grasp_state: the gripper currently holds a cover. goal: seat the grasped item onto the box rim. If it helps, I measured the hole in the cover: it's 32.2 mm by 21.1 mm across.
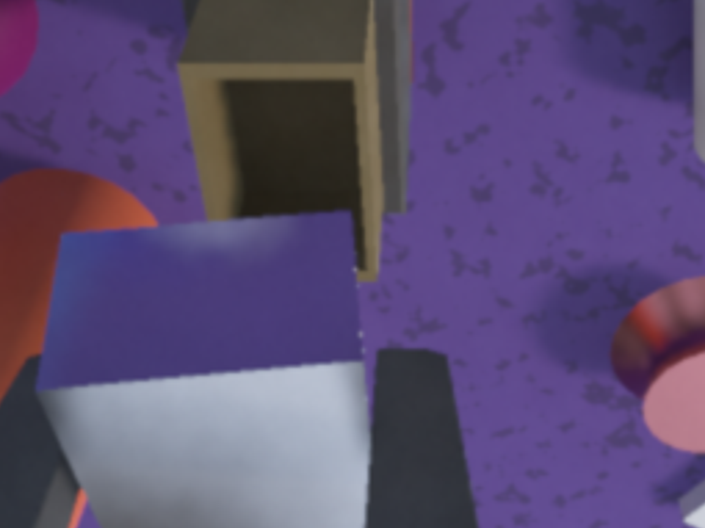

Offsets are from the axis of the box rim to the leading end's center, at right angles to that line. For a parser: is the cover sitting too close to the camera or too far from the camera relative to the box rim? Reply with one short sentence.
It is too far from the camera.
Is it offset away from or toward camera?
Away
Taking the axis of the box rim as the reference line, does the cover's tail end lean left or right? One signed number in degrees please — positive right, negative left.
+8
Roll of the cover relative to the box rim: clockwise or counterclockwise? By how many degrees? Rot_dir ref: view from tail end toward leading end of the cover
0°
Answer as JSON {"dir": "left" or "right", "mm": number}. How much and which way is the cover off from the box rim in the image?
{"dir": "left", "mm": 1.8}
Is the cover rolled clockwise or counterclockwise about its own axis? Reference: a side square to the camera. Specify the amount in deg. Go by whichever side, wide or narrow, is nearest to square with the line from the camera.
8° counterclockwise
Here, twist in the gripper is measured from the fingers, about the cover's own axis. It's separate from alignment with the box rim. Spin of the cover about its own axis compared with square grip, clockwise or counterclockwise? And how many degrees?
0°
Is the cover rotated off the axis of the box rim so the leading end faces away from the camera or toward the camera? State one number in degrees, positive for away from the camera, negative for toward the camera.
-5
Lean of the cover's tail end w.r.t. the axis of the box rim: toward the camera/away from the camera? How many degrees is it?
5° away
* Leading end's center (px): [237, 346]
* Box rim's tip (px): [285, 182]
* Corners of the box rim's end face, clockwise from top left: [177, 63], [364, 63], [377, 282], [218, 283]
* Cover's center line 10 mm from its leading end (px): [235, 426]
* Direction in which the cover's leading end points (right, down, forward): [-0.12, -0.74, 0.66]
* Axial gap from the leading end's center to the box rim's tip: 20.3 mm
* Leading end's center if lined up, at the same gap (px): [263, 303]
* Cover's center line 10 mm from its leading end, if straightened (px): [222, 419]
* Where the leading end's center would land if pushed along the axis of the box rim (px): [261, 223]
